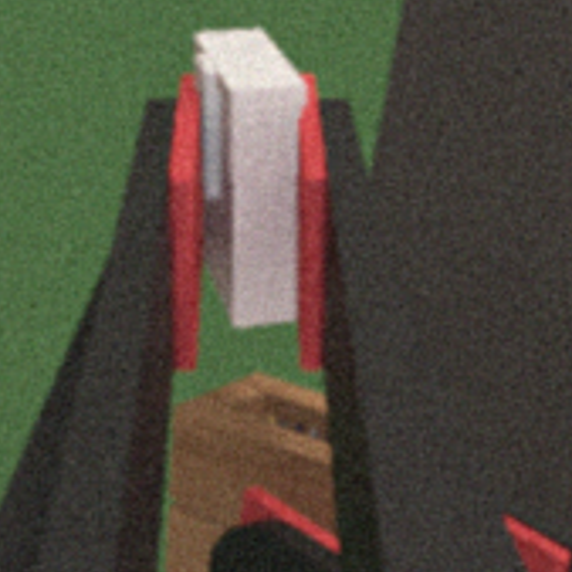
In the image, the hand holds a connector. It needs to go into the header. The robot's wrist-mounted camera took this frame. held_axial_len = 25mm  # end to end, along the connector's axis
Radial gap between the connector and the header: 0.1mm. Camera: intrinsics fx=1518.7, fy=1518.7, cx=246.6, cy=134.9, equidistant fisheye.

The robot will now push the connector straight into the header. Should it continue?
No. Swing the connector's rear end 3.4 degrees to the right and 8.2 degrees away from the viewer, pivoting on its leading end. Twist it 39.3 degrees anticlockwise, as seen from its rear end. Shift the connector 7.5 mm to the right and 0.7 mm away from the viewer. Then slide it straight in.
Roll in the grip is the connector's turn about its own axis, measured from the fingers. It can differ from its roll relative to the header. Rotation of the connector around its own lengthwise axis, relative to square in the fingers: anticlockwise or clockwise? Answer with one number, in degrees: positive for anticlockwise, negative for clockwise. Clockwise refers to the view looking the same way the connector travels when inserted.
12.4
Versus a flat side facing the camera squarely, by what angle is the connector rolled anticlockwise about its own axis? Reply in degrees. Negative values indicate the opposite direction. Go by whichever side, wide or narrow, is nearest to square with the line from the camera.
12.4
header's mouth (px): (309, 421)
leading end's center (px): (247, 287)
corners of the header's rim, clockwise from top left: (226, 407), (264, 391), (395, 435), (359, 455)
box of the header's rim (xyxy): [226, 391, 395, 455]
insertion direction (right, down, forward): [-0.06, 0.97, 0.22]
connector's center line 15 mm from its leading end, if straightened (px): (257, 145)
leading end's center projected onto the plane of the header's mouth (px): (238, 419)
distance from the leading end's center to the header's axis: 7.5 mm
